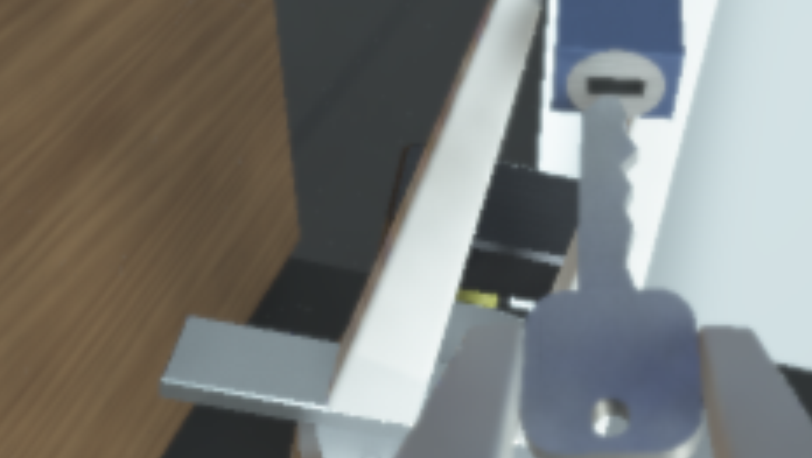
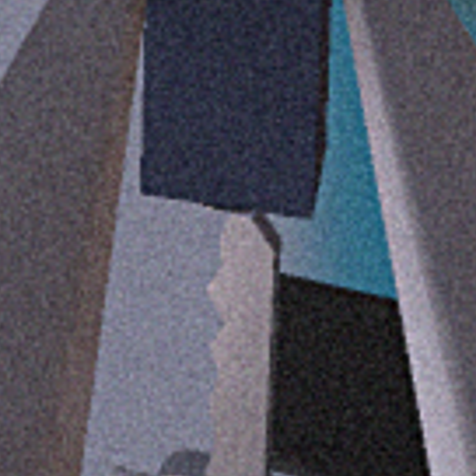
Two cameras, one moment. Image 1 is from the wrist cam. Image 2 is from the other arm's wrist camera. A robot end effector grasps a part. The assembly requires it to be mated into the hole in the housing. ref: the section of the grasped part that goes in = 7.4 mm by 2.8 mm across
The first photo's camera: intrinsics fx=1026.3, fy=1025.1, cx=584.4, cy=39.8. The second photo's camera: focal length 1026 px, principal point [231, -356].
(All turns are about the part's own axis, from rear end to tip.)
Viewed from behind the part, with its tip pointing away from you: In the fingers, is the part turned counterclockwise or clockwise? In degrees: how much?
Counterclockwise, 3°

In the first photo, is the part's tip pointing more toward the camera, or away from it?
Away
